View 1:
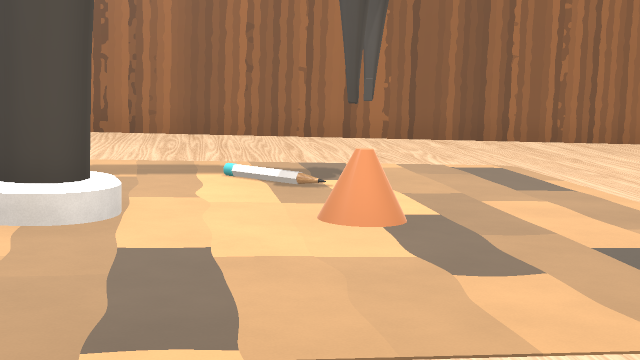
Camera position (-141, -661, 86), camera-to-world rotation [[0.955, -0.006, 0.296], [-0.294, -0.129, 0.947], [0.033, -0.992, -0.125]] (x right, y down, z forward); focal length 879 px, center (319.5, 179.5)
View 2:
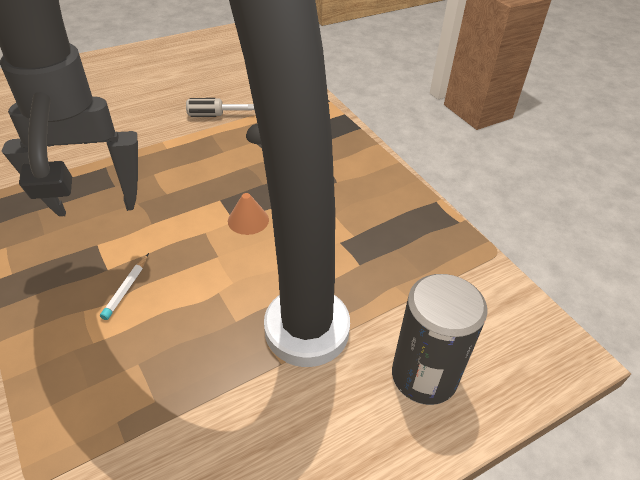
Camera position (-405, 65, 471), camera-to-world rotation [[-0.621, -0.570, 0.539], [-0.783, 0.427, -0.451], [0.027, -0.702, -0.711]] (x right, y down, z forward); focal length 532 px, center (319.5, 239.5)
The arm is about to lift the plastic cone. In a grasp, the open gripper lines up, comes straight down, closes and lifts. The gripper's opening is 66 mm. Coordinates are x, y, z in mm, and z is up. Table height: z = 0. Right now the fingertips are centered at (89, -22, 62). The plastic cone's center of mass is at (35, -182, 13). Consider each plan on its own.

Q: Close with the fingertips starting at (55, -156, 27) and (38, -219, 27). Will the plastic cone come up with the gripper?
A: No

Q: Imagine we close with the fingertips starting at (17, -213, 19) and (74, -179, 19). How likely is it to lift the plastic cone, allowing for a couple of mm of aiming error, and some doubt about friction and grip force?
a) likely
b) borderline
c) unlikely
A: c
